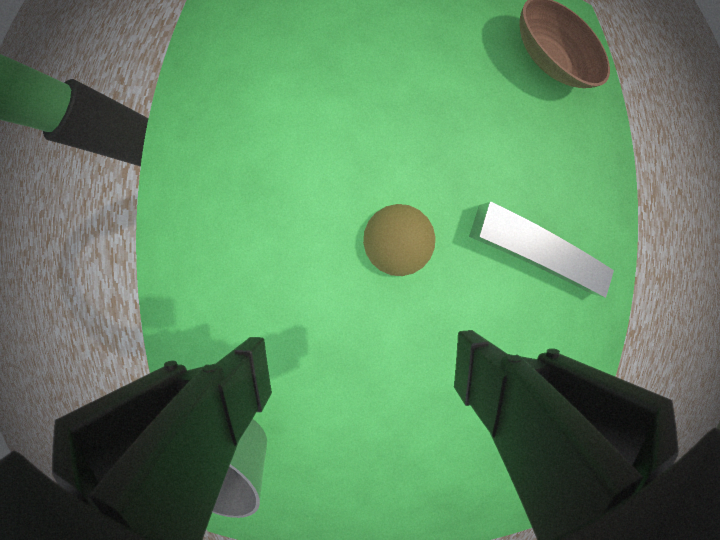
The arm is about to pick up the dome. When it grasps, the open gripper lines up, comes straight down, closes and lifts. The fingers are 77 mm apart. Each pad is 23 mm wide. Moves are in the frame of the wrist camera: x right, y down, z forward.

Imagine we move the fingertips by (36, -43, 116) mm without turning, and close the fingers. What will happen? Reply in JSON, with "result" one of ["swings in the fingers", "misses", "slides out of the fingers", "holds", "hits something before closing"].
{"result": "holds"}

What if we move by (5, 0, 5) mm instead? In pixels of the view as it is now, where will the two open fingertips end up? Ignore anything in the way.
(283, 363) and (462, 356)

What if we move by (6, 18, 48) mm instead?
(304, 369) and (436, 364)
